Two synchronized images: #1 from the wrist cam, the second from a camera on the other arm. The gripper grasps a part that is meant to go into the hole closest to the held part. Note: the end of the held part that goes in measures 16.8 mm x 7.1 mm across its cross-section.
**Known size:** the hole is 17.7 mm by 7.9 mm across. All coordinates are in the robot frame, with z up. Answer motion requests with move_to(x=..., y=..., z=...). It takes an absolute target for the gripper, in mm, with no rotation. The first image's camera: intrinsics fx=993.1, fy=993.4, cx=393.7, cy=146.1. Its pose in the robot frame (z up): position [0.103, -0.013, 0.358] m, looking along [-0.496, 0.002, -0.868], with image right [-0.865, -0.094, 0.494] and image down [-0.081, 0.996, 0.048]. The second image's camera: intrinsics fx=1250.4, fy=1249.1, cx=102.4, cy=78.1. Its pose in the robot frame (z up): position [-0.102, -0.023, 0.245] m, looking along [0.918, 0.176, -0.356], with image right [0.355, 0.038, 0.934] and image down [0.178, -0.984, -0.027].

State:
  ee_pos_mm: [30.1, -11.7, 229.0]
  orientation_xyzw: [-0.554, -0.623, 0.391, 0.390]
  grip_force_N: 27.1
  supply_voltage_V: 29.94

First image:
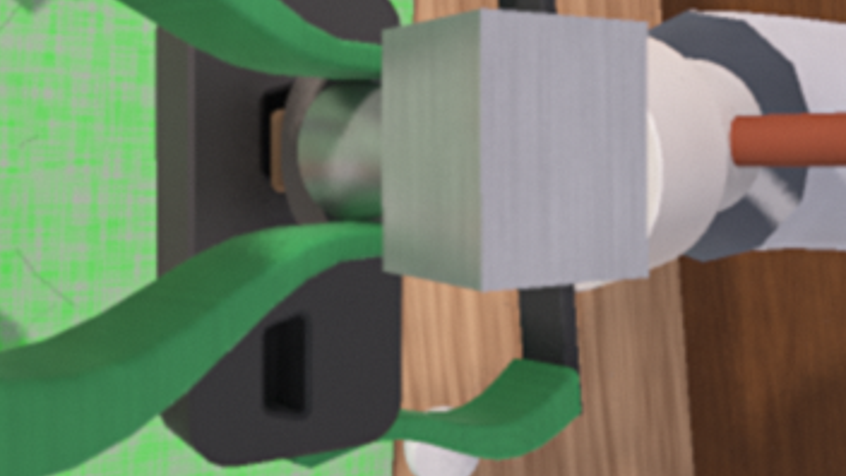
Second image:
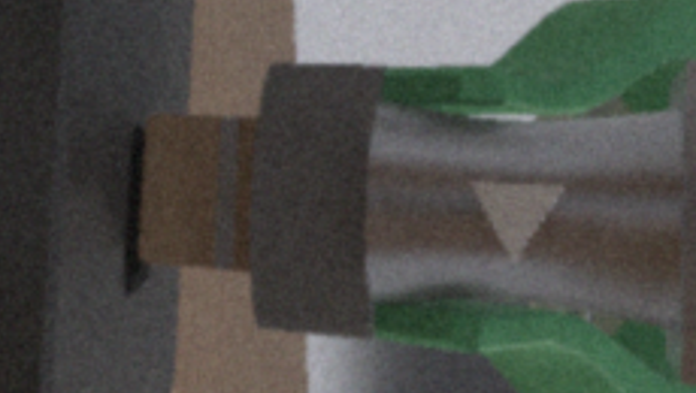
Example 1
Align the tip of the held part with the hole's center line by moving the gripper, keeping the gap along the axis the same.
move_to(x=30.4, y=-14.3, z=228.9)

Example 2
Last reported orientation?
[-0.554, -0.623, 0.391, 0.390]
